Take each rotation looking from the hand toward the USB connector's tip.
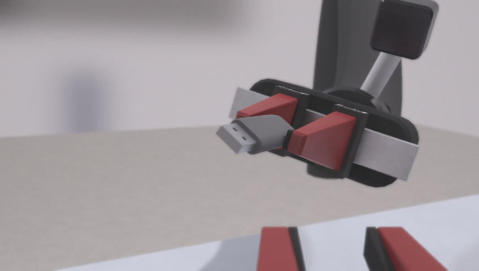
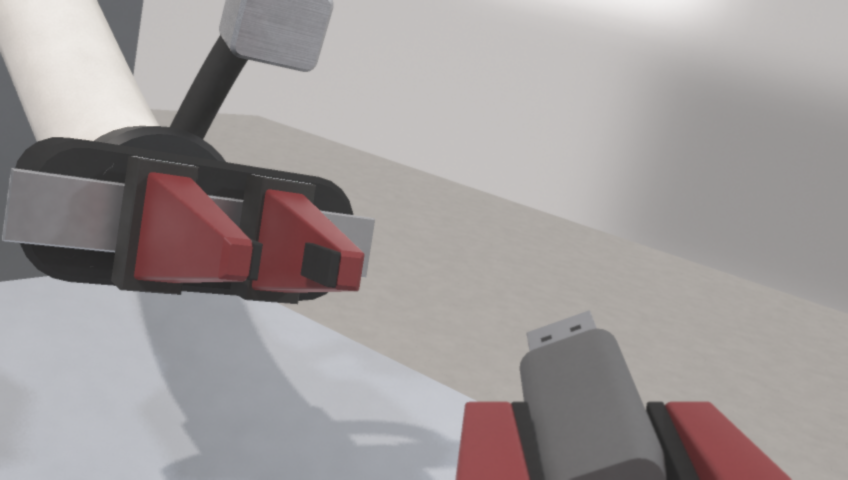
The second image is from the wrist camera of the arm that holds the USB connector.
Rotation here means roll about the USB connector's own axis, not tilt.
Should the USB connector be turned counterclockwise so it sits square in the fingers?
No
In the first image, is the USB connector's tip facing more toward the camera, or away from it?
Toward
